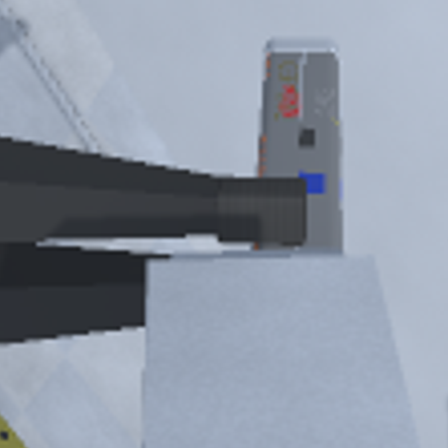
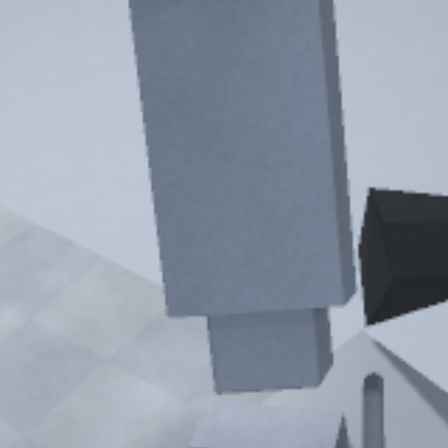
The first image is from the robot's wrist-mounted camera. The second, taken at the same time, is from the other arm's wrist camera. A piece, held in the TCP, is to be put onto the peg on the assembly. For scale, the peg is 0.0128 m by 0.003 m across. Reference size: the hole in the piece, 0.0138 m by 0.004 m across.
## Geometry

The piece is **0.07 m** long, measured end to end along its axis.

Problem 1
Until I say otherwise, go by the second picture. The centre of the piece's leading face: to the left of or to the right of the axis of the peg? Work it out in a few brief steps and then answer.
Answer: Leading end at (278, 378), peg at (373, 381)
Gap along the axis ≈ 1.6 mm
Pushed straight on, it lands at (279, 389)
Its miss has a component of 94.3 px left
Scale that way ≈ 6.86 px/mm
Offset = 94.3 / 6.86 = 13.7 mm
So: left

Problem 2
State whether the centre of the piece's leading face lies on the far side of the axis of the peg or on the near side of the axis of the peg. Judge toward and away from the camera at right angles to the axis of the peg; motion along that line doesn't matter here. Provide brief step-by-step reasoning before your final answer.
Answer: The second picture: leading end at (278, 378), peg at (373, 381)
The first picture: leading end at (258, 294), peg at (293, 365)
Let g be the gap along the axis, d the offset away from the second picture's camera, and s the offset to the right in the second picture
s ≈ -13.8 mm
In the second picture it looks 0.5 mm out along the axis: 0.97 g + 0.23 d + 0.01 s = 0.5
In the first picture it looks -5.3 mm across the axis (right is positive): 1.0 d + 0.1 s = -5.3
Solving: g = 1.6 mm, d = -3.9 mm
So: near side

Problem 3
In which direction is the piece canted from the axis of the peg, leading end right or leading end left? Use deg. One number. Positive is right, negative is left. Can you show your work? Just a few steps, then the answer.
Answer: Leading end at (278, 378)
30 mm back along its center line: (256, 160)
If it were straight, that would be at (270, 159)
The difference has a component of 14.3 px left
At about 7.43 px/mm, that's 14.3 / 7.43 = 1.9 mm
Its back end leans asin(1.9 / 30) = 4° that way, so its leading end points right
So: 4

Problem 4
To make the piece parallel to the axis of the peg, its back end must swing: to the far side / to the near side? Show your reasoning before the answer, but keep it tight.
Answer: If it were straight, the piece would be seen about 77° from end-on
It's seen about 83° from end-on
Its back end leans 83 - 77 = 6° to the far side, so its leading end points to the near side
So: near side

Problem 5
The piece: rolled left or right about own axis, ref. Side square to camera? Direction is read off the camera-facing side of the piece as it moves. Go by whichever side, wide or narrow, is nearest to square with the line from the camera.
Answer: left
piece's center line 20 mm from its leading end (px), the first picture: (265, 370)
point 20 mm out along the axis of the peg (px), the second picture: (371, 243)
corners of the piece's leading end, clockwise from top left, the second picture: (213, 394), (243, 370), (334, 364), (320, 387)
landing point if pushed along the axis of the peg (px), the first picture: (258, 288)

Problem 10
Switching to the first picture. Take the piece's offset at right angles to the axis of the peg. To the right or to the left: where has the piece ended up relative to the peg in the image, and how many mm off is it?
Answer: To the left, 5.6 mm

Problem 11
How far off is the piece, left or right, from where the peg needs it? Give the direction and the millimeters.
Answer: 5.6 mm left
